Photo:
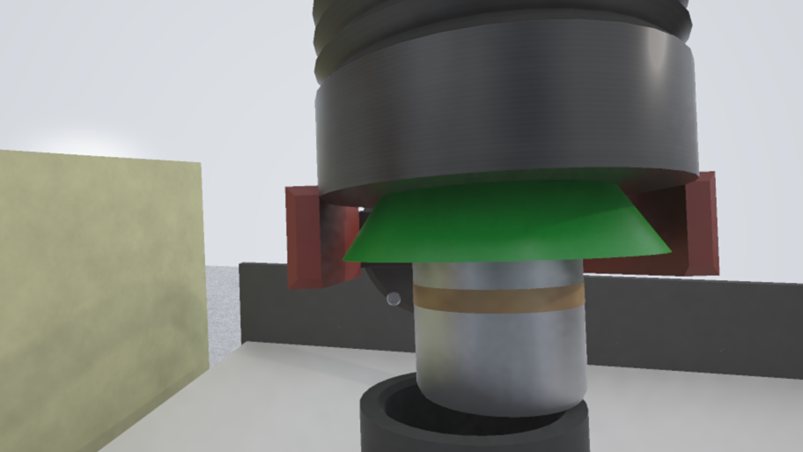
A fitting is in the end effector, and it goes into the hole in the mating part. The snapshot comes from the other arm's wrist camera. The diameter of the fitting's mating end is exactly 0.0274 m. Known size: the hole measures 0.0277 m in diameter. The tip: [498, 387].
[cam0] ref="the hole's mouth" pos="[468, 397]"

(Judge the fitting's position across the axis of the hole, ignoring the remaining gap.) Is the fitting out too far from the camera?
Yes
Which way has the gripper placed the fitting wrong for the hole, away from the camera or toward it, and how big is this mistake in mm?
Away from the camera, 3 mm.
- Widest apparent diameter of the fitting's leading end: 161 px
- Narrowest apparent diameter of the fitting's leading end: 49 px
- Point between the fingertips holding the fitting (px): [502, 230]
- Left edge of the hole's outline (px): [385, 395]
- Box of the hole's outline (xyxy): [383, 373, 559, 432]
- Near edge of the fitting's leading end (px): [502, 416]
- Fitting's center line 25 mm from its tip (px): [493, 238]
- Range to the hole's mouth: 8.1 cm
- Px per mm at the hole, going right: 6.3
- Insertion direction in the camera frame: [0.03, 1.00, -0.01]
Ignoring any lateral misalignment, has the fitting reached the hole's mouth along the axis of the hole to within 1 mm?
Yes
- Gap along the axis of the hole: 1 mm
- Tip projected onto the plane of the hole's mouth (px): [499, 391]
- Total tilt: 0.0 deg
